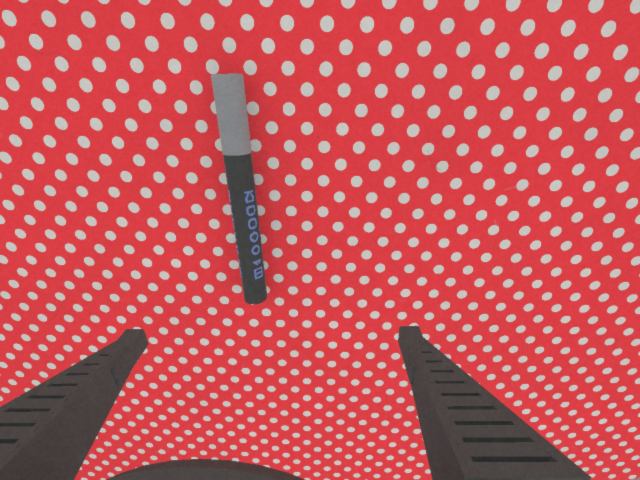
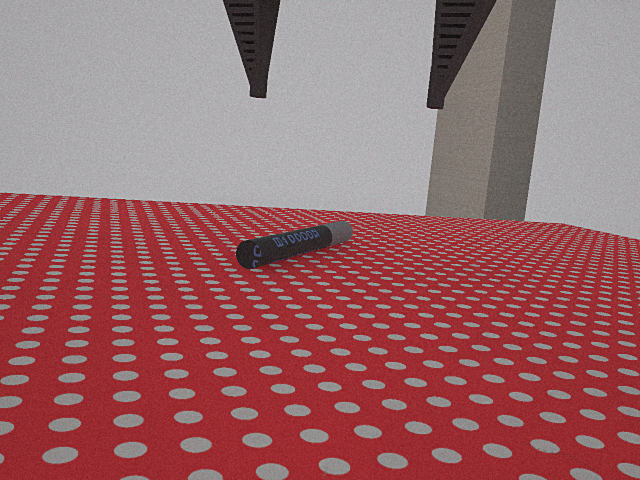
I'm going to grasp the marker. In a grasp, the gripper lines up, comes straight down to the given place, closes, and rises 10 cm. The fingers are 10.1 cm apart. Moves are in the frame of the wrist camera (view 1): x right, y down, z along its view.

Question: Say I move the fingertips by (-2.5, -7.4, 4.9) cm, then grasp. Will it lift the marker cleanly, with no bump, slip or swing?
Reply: No.

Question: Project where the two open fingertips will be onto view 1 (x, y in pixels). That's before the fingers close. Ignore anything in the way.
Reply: (148, 177) and (330, 173)

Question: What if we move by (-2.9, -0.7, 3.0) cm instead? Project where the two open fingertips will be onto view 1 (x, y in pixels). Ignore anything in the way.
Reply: (120, 305) and (324, 302)

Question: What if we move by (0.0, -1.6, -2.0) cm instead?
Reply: (116, 308) and (412, 304)

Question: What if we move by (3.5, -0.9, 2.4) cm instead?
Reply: (248, 302) and (461, 299)

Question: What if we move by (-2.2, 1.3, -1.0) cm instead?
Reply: (75, 378) and (345, 376)

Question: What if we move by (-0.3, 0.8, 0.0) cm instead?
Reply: (138, 355) and (389, 353)

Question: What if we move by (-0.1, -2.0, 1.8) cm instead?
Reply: (166, 281) and (386, 277)

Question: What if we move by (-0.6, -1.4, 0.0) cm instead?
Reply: (131, 301) and (382, 298)
